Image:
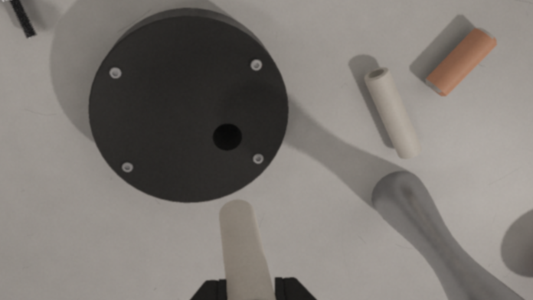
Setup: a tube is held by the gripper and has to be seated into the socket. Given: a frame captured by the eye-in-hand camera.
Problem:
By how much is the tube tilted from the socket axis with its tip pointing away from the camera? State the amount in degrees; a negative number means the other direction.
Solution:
0
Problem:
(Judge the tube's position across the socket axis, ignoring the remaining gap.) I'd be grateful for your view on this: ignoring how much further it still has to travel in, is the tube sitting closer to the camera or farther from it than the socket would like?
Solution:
farther
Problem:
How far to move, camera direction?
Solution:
2.0 mm toward the camera.
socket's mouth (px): (227, 137)
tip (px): (237, 215)
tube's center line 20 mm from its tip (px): (242, 248)
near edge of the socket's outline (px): (225, 123)
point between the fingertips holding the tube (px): (250, 286)
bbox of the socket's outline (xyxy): [212, 123, 242, 150]
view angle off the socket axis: 23°
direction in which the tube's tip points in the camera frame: [-0.07, -0.35, 0.93]
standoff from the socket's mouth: 67.6 mm
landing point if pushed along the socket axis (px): (225, 141)
